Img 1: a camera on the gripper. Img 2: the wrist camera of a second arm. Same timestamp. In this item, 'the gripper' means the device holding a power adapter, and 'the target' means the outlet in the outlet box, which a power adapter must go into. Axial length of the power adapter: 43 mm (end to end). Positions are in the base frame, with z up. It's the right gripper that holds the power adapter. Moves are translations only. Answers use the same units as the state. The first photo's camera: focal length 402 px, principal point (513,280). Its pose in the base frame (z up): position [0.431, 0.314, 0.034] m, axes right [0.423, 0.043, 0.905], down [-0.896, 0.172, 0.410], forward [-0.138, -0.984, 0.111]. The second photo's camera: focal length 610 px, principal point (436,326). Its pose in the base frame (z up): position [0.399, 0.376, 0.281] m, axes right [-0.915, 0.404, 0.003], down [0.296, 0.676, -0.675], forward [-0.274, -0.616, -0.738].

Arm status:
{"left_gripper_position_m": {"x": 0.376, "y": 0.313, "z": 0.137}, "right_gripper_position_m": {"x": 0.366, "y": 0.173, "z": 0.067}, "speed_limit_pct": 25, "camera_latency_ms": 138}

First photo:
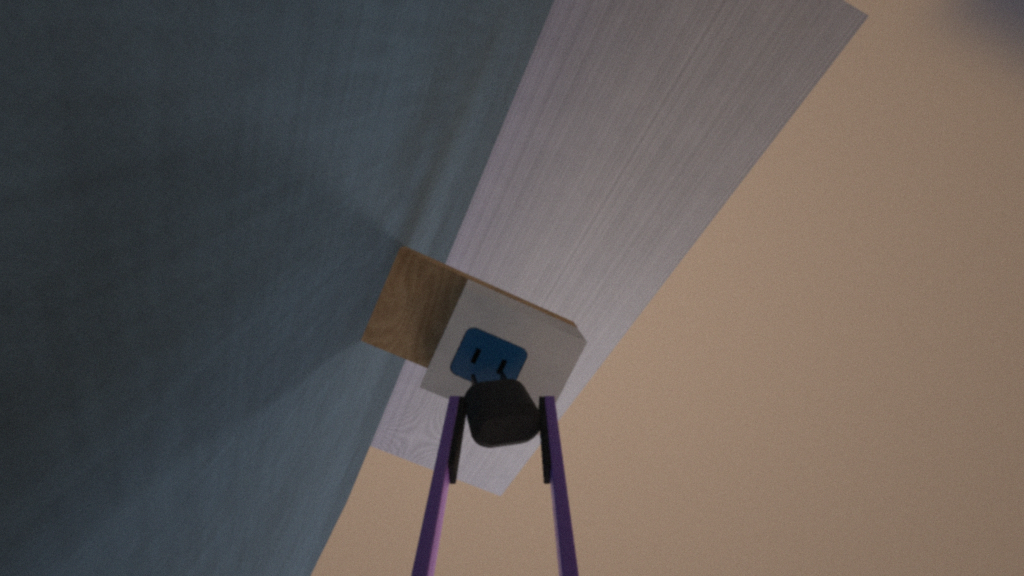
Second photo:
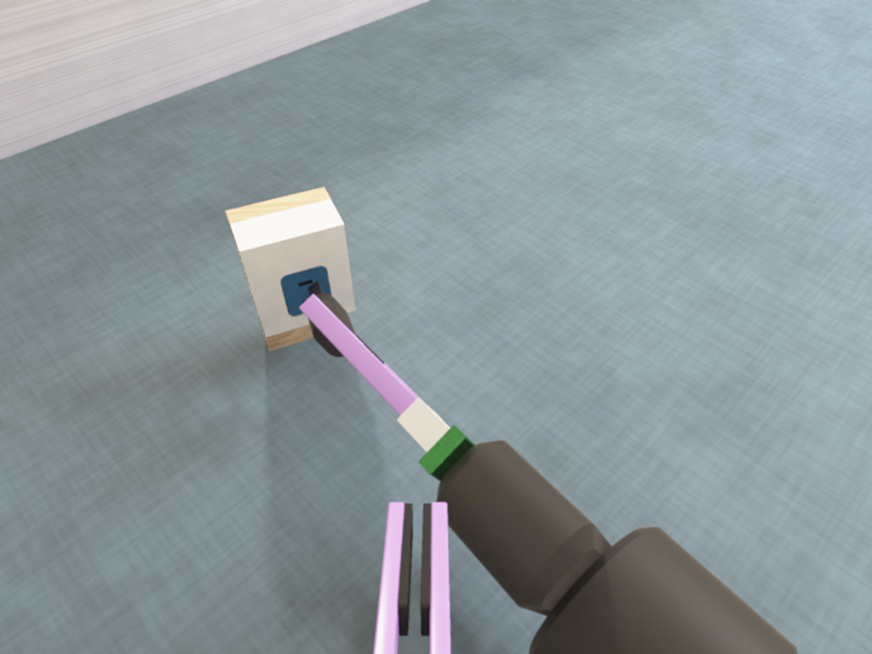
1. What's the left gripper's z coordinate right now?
0.137
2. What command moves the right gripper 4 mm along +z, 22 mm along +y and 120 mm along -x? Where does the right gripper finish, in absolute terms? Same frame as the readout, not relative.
{"x": 0.246, "y": 0.195, "z": 0.071}
